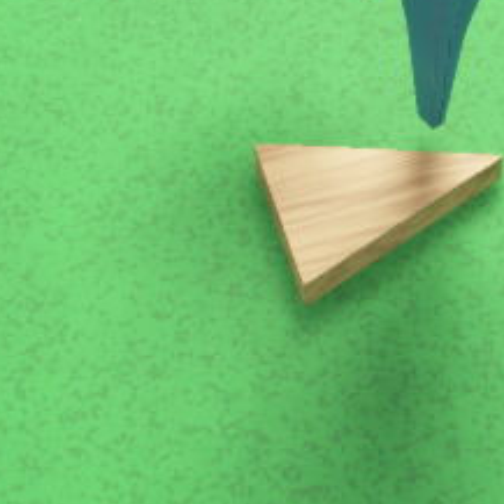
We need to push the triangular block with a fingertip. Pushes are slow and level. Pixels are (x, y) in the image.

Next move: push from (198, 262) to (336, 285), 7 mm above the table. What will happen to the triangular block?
It slides, and turns counterclockwise by about 20° (seen from above).
